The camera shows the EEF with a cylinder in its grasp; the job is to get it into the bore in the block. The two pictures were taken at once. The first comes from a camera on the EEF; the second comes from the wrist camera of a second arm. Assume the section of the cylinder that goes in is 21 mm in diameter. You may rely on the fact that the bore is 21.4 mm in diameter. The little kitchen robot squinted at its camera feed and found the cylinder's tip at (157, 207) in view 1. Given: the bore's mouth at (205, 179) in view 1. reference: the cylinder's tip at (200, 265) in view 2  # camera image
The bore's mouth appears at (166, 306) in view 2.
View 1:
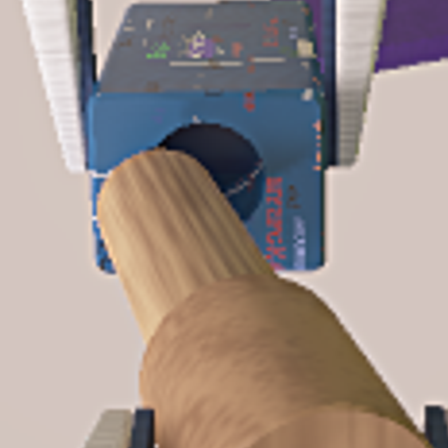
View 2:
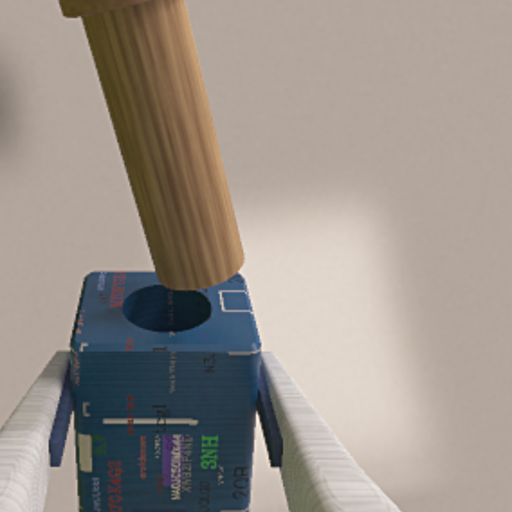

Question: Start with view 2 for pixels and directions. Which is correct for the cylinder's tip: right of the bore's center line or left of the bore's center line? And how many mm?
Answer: 7.7 mm right
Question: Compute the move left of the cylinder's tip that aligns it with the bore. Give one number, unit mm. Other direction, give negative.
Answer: 7.7
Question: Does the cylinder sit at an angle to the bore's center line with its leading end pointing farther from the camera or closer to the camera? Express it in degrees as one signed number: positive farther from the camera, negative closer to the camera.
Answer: 1.2
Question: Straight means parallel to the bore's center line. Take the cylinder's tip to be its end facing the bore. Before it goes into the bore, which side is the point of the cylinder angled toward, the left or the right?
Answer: It's angled toward the right.
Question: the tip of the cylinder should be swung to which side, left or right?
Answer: left
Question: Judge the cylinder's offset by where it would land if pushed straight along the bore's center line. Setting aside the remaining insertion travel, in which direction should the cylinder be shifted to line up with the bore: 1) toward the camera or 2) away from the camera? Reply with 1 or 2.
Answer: 1
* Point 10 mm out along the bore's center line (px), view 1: (203, 200)
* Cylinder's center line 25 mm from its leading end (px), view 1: (186, 263)
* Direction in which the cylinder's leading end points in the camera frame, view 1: [-0.21, -0.28, 0.94]
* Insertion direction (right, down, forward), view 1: [0.04, -0.30, 0.95]
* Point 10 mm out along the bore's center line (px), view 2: (167, 269)
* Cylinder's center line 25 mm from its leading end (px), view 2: (174, 168)
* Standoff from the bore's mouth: 10.6 mm
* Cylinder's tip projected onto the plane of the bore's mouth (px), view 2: (199, 304)
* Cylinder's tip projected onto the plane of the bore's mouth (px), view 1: (161, 186)
